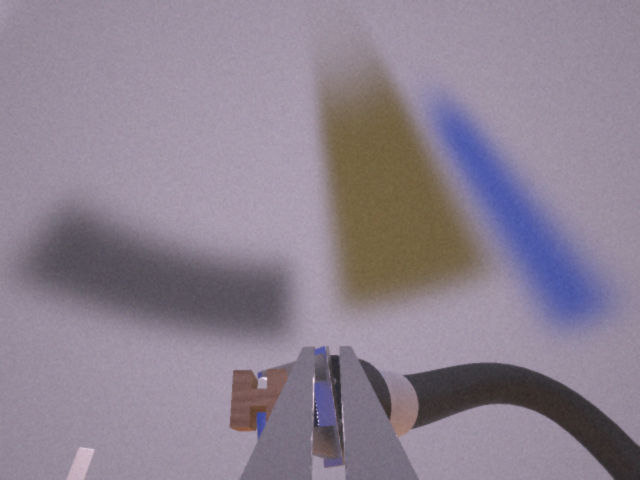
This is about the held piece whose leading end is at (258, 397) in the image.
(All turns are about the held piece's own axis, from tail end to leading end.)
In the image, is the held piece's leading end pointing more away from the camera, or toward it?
Toward

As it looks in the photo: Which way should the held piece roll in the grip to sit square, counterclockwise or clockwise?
Counterclockwise

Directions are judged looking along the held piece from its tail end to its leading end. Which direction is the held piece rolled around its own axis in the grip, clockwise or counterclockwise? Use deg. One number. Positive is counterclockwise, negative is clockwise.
6

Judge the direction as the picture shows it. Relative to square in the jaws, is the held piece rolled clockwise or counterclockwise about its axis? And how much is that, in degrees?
6° clockwise

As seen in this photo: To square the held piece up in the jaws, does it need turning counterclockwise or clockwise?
Counterclockwise
